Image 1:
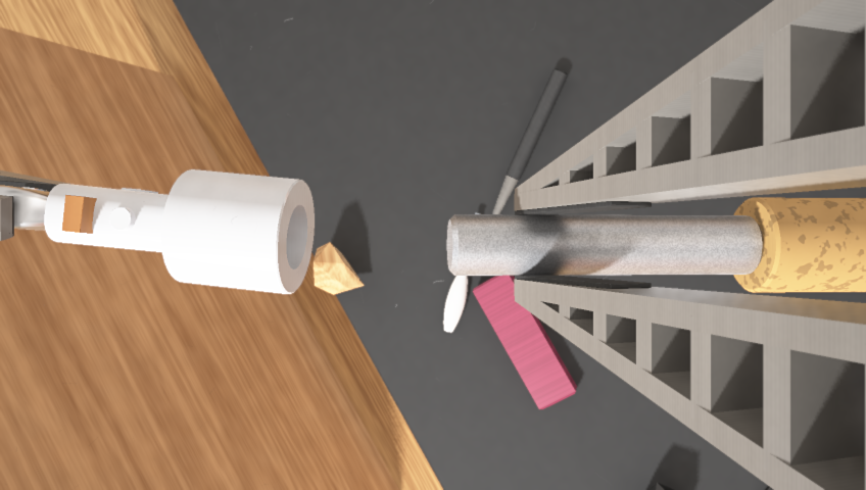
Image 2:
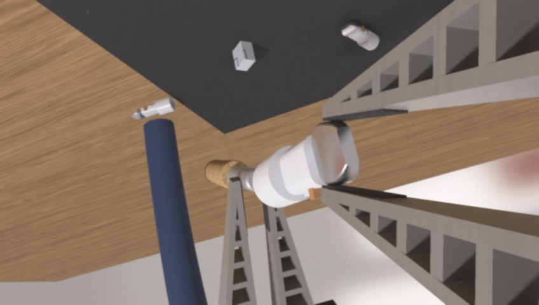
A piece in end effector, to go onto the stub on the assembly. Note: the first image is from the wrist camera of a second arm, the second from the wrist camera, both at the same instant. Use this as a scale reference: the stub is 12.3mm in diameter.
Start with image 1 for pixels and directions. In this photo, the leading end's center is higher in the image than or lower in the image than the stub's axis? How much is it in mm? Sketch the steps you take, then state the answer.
Leading end at x=297, y=237, stub at x=449, y=244
Gap along the axis ≈ 30.3 mm
Pushed straight on, it lands at x=449, y=237
Its miss has a component of 7.8 px toward the top of the picture
Scale that way ≈ 4.95 px/mm
Offset = 7.8 / 4.95 = 1.6 mm
=> 1.6 mm higher

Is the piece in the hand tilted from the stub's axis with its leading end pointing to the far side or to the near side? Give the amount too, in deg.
12° to the near side

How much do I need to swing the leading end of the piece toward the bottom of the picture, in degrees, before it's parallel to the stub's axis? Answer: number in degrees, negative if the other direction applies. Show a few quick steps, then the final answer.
Leading end at x=297, y=237
50 mm back along its center line: x=63, y=212
If it were straight, that would be at x=33, y=236
The difference has a component of 25.1 px toward the top of the picture
At about 5.02 px/mm, that's 25.1 / 5.02 = 5.0 mm
Its tail end leans asin(5.0 / 50) = 6° that way, so its leading end points toward the bottom of the picture
=> -6
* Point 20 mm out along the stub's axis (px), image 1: x=349, y=244
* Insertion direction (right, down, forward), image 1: [1.00, 0.00, 0.09]
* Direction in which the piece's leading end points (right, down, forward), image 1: [0.99, 0.10, -0.12]
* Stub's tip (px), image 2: x=257, y=180
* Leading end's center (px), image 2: x=276, y=182
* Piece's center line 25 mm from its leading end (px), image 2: x=297, y=171
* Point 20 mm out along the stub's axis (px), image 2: x=267, y=182
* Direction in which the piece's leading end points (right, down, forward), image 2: [-0.31, 0.23, 0.92]
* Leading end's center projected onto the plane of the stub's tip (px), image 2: x=260, y=179
